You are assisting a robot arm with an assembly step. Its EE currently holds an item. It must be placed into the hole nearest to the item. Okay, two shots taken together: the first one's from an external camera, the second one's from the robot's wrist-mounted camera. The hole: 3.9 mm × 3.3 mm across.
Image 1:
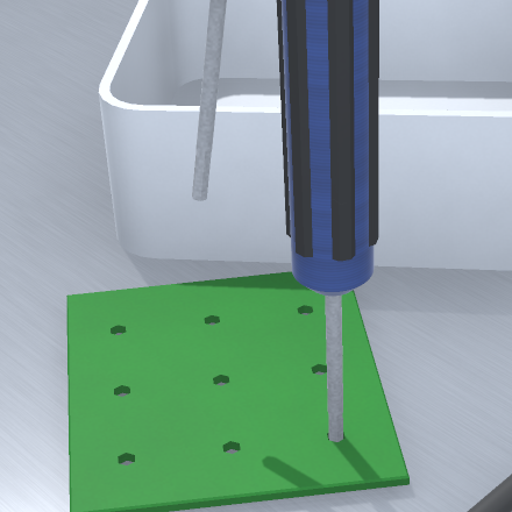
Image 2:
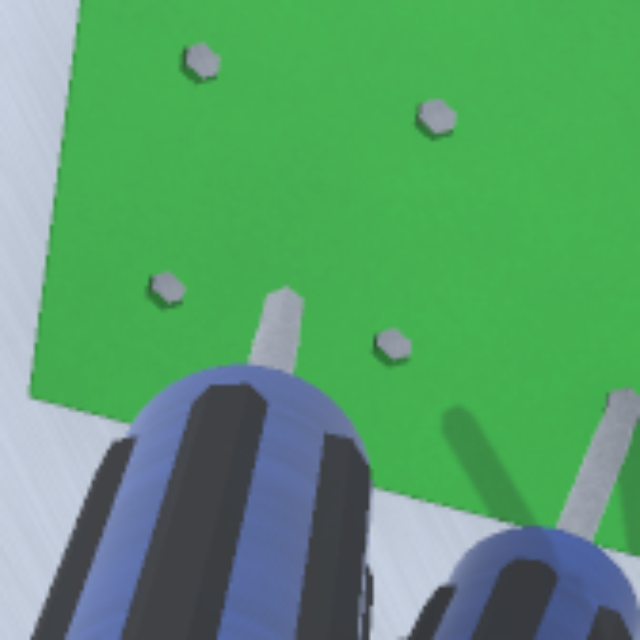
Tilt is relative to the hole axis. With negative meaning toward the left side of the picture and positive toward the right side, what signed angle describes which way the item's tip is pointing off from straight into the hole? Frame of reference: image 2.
-11.3°

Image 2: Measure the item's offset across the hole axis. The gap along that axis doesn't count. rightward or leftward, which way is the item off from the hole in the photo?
leftward

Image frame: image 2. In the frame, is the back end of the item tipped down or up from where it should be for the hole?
up

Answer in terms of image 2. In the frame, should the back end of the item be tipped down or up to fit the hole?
down
